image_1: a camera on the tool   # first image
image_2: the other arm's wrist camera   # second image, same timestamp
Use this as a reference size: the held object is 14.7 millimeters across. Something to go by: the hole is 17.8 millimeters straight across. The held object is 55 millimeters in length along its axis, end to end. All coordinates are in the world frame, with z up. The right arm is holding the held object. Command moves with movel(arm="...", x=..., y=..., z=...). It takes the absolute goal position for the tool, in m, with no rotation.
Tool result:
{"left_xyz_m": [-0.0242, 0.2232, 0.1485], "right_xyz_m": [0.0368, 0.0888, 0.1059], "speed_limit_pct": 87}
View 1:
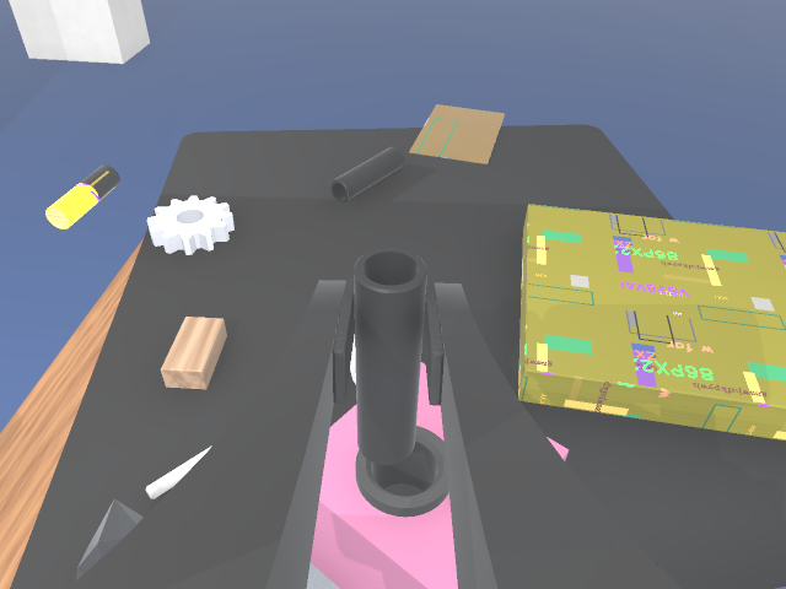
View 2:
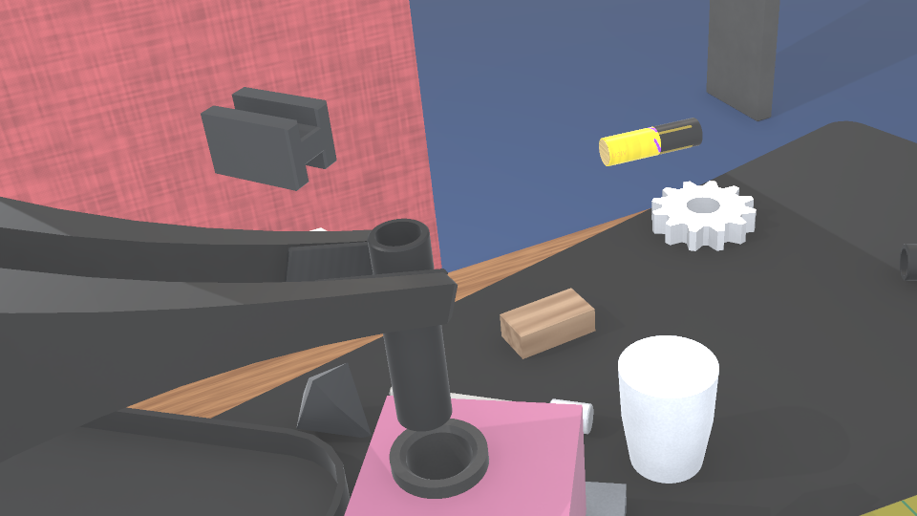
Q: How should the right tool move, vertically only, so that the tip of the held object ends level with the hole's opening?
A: movel(arm="right", x=0.0368, y=0.0888, z=0.0958)
